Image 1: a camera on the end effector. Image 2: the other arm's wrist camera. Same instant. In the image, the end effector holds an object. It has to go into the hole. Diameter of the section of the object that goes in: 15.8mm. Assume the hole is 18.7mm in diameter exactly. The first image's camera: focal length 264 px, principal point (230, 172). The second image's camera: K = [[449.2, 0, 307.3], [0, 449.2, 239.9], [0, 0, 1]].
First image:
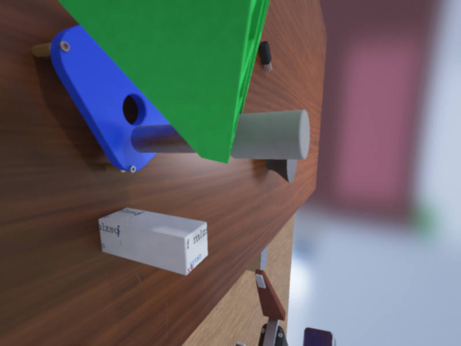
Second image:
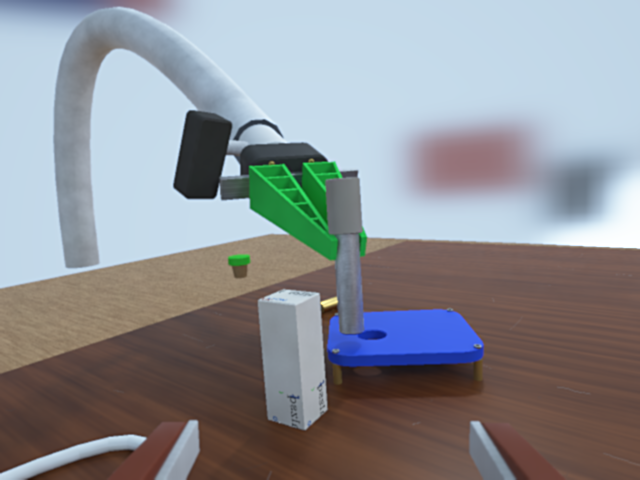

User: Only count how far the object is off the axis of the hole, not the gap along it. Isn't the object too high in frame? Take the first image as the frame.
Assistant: No

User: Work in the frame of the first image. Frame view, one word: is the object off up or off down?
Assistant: down

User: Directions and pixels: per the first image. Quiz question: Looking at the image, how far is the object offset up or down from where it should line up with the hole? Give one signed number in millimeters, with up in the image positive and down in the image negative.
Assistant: -17.2 mm

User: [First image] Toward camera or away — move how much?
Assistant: 4.8 mm away from the camera.

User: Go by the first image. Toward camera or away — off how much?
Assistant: 4.8 mm toward the camera.

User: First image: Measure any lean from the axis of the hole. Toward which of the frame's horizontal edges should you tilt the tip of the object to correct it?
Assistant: Toward the top edge

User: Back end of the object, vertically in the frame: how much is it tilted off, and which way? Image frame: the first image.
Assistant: 3°, up

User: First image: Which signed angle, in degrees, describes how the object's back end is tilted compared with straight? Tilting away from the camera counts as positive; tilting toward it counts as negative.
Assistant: -2°

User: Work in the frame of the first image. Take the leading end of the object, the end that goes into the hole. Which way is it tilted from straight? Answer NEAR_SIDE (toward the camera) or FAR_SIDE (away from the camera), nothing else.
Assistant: FAR_SIDE
